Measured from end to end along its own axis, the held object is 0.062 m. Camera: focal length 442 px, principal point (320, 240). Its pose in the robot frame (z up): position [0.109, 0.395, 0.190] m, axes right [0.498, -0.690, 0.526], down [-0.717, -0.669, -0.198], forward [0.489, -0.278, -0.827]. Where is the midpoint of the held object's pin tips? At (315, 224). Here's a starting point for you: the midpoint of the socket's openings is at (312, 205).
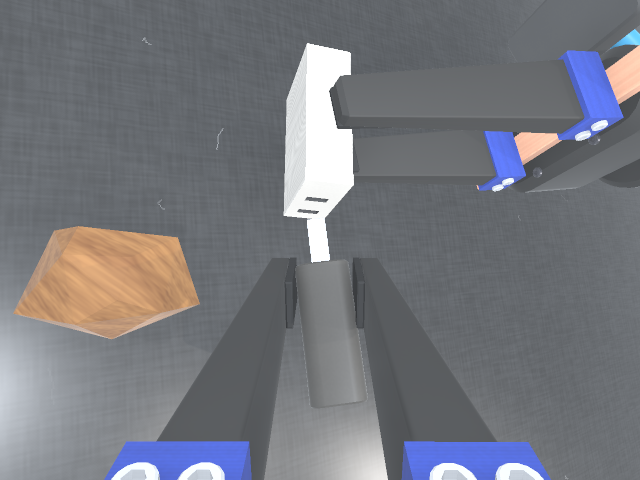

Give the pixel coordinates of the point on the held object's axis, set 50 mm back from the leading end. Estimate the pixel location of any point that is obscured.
(333, 364)

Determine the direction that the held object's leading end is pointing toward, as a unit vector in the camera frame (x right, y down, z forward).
[-0.12, -0.96, 0.26]

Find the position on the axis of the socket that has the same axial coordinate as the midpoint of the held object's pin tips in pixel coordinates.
(312, 227)

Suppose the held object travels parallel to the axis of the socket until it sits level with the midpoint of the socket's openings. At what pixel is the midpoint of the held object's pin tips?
(315, 201)

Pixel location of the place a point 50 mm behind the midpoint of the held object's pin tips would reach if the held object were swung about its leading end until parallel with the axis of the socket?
(315, 365)

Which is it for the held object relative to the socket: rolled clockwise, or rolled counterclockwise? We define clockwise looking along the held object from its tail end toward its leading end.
counterclockwise

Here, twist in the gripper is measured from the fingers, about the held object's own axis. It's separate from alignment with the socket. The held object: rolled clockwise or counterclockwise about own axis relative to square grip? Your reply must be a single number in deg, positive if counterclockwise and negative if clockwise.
0

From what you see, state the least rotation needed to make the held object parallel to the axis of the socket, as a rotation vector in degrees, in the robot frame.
[1, -2, -7]

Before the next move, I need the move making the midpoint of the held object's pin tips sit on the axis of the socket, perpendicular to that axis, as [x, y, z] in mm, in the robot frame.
[0.3, -0.9, -4.2]

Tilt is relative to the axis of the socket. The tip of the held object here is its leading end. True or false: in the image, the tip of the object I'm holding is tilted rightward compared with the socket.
False

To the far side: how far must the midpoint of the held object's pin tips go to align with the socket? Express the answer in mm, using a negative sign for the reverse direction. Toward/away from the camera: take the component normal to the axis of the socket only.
4

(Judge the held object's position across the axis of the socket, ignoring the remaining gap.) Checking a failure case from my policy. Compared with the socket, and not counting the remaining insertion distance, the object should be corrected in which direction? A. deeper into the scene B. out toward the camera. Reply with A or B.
A

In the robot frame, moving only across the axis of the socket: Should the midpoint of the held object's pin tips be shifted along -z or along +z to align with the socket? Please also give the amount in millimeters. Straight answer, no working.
-z, 4 mm

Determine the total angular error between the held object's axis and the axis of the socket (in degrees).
7°
